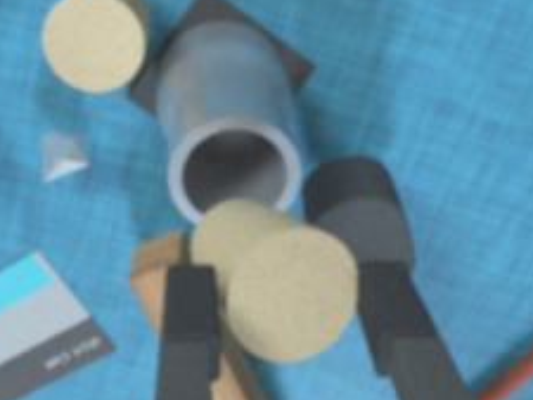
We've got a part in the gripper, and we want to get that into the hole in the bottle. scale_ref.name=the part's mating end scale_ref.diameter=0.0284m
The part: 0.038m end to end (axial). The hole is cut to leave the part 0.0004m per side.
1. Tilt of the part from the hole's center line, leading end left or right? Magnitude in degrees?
Left, 17°
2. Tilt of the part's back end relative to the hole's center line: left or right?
Right
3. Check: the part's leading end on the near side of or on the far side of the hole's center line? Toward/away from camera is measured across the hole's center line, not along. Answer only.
Far side
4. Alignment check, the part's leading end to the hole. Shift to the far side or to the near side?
Near side
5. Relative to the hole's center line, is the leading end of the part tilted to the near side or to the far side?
Far side
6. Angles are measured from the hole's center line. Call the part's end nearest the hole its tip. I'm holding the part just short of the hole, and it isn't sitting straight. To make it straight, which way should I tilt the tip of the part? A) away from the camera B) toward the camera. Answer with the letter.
B
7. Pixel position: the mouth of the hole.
(234, 177)
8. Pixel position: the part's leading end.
(236, 244)
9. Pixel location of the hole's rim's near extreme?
(228, 129)
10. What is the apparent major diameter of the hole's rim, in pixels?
107 px
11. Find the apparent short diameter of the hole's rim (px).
94 px
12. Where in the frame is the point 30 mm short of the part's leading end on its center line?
(280, 284)
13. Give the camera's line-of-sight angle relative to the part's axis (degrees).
26°
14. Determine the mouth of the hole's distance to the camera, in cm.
22.5 cm
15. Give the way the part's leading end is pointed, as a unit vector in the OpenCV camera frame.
[-0.29, -0.26, 0.92]
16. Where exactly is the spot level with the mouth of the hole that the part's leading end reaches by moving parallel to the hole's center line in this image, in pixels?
(231, 203)
